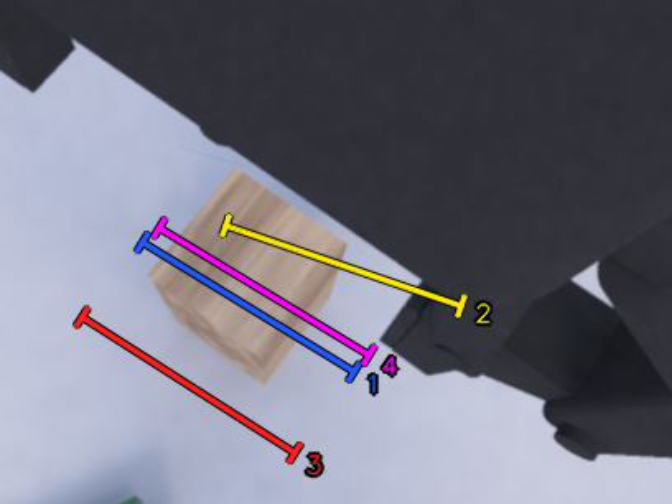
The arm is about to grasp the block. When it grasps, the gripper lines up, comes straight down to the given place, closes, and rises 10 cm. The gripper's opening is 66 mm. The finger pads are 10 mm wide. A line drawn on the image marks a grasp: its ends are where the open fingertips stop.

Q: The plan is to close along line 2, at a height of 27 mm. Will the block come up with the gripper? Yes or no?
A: No
